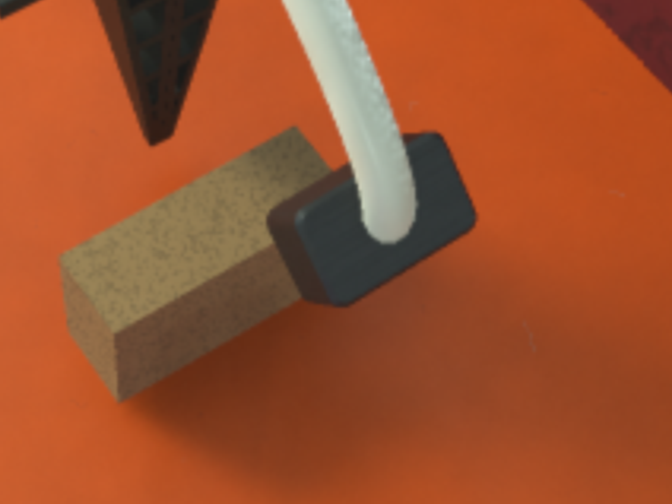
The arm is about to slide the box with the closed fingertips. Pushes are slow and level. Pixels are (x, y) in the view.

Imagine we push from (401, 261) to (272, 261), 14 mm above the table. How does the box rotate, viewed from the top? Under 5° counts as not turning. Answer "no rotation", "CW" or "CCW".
CCW

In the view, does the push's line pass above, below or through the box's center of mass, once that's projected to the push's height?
Above it

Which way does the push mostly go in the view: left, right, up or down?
left
